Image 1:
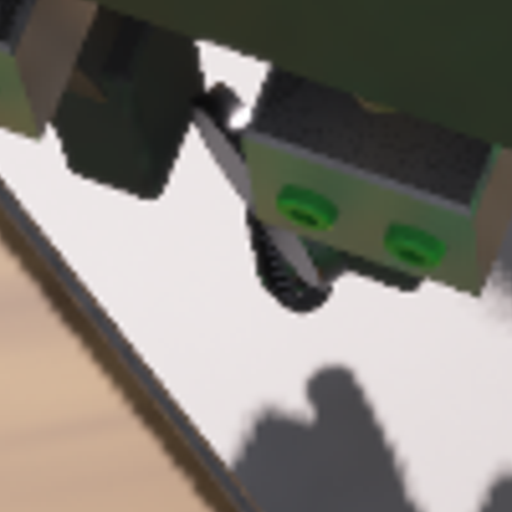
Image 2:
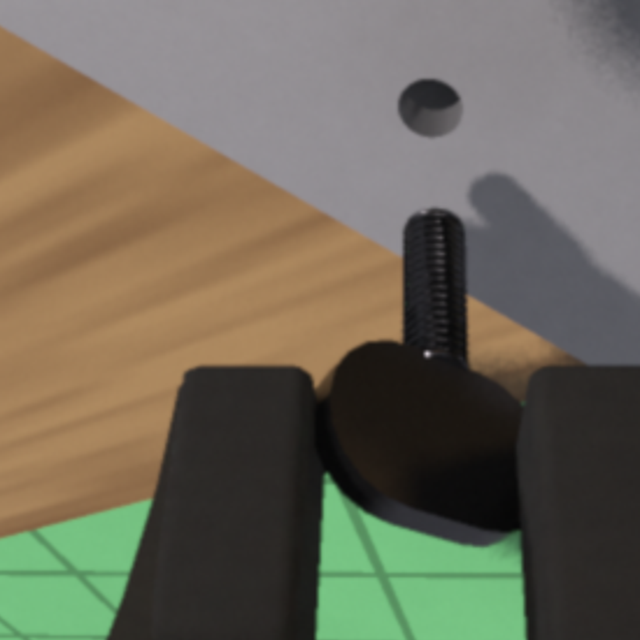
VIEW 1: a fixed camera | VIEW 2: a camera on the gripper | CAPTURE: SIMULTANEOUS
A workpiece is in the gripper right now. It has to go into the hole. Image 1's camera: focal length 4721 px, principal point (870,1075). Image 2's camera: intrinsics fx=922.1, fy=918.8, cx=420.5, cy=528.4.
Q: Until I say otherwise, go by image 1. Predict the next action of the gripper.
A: Swing the workpiece's rear end 2° left and 7° to the far side, pivoting on its tip. Shift the workpiece 1 mm right and 4 mm to the far side. Then push it straight in.
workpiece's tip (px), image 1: (286,273)
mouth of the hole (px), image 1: (302,285)
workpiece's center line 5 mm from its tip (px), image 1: (282,252)
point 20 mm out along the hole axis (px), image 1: (270,177)
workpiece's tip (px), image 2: (434,229)
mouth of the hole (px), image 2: (430,108)
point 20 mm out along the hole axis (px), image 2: (403,286)
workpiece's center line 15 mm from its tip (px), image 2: (435,386)
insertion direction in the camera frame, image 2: [0.10, -0.86, 0.51]
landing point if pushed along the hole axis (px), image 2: (445,147)
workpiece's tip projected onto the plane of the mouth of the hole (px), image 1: (302,325)
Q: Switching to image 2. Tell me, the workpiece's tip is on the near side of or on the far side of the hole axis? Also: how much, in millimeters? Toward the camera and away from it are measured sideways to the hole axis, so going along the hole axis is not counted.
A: 3 mm to the far side
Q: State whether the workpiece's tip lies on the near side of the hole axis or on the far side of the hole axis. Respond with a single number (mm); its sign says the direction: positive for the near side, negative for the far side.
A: -3
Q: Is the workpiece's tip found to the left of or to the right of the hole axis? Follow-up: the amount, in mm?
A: 2 mm right
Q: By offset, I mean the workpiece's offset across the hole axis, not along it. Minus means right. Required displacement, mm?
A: 2 mm
